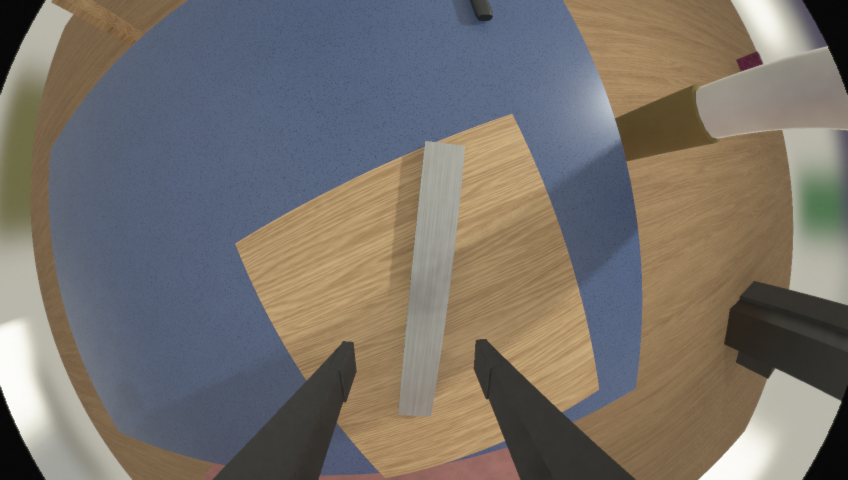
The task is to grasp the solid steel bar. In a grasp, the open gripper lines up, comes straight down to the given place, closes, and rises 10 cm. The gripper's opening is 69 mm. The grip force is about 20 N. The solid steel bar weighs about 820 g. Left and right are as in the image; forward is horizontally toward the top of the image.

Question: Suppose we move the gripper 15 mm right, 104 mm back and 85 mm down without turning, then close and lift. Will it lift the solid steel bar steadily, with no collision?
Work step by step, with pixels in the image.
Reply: Open fingertips: [395, 404] and [464, 402]
Their height above the table: 4 mm
Way in: clear.
The fingers overlap it by 8 mm from their tips.
Width at the pads: 32 mm
Once gripped, the pads press on it head-on.
Weight: about 820 g
Center of mass: [428, 295], 119 mm horizontally from the middle of where it's gripped
That's more twist than the pads can resist.
Answer: No
